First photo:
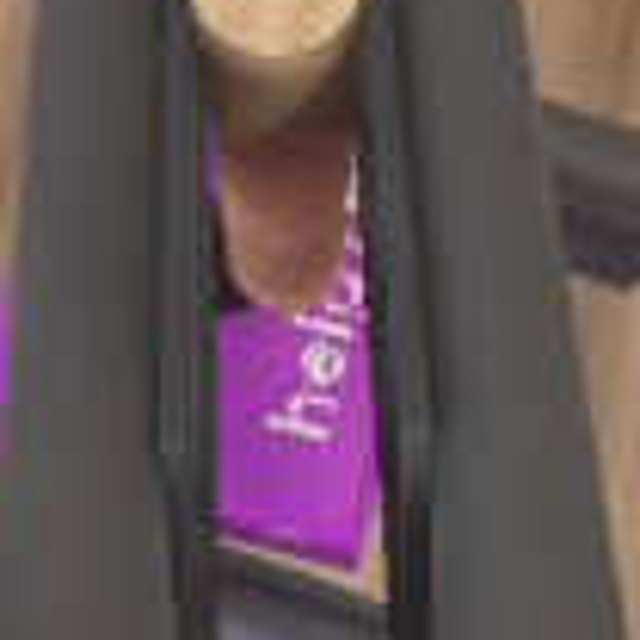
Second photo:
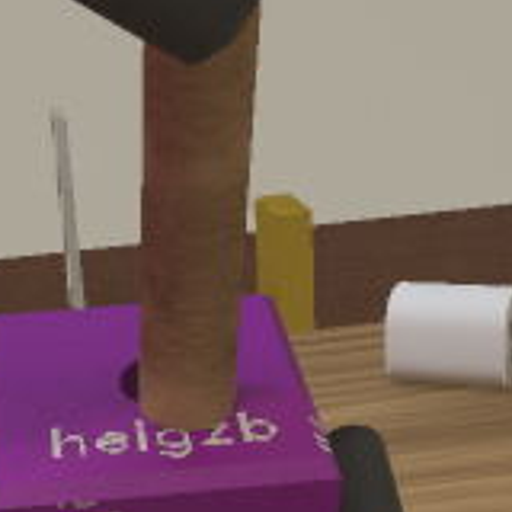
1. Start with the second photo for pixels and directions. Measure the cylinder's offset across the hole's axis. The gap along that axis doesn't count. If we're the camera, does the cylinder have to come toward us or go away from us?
away from us
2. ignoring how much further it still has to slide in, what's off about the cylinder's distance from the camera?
it's too close
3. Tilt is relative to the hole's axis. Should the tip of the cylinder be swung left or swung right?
It should be swung right.
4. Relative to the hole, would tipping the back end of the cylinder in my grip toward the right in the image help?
No
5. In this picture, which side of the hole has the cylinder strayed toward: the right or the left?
It has strayed toward the right.
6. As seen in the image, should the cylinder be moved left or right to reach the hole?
Left
